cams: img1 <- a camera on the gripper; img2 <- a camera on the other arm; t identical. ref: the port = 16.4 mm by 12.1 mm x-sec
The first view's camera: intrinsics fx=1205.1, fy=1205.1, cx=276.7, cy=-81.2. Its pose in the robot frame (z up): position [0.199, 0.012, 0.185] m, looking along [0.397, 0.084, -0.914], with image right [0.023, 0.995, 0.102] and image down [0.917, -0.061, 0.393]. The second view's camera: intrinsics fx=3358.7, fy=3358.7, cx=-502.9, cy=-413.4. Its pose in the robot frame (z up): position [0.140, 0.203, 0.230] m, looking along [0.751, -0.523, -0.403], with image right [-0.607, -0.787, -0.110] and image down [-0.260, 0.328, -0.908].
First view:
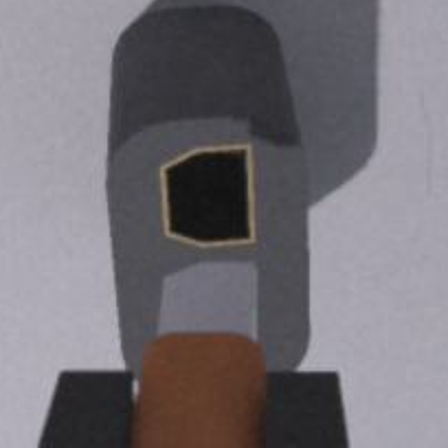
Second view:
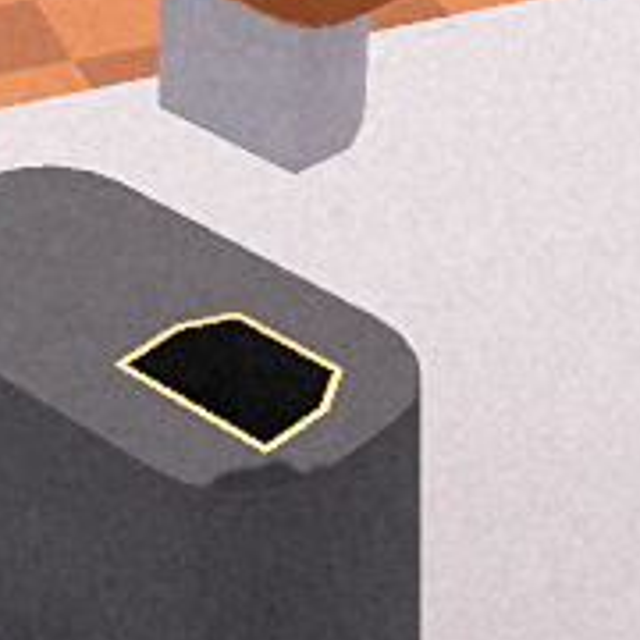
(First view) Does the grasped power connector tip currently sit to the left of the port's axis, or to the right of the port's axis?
Left

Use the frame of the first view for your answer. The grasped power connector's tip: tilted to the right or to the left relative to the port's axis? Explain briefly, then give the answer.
Tip at (210, 310)
10 mm back along its center line: (206, 369)
If it were straight, that would be at (214, 368)
The difference has a component of 8.5 px to the left
At about 8.42 px/mm, that's 8.5 / 8.42 = 1.0 mm
Its back end leans asin(1.0 / 10) = 6° that way, so its tip points to the right
Final answer: Right

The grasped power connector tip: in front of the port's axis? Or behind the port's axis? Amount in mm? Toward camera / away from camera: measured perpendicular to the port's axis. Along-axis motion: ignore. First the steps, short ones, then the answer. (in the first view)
The first view: tip at (210, 310), port at (208, 197)
The second view: tip at (270, 120), port at (239, 374)
Let g be the gap along the axis, d the offset away from the first view's camera, and s the offset to the right in the first view
s ≈ -0.8 mm
In the first view it looks 13.9 mm out along the axis: 0.59 g + 0.81 d = 13.9
In the second view it looks 3.2 mm across the axis (right is positive): -0.76 d - 0.65 s = 3.2
Solving: g = 28.4 mm, d = -3.5 mm
Final answer: 3.5 mm in front
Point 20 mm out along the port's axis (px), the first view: (215, 287)
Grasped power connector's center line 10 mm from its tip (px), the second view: (274, 16)
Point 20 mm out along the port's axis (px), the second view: (234, 189)
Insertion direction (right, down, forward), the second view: [0.11, 0.91, 0.40]
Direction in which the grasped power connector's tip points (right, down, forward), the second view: [0.04, 0.94, 0.33]
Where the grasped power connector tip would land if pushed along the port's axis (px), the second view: (276, 386)
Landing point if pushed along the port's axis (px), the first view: (200, 178)

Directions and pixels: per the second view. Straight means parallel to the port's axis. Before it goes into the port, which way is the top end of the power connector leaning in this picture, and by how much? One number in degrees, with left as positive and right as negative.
-3°
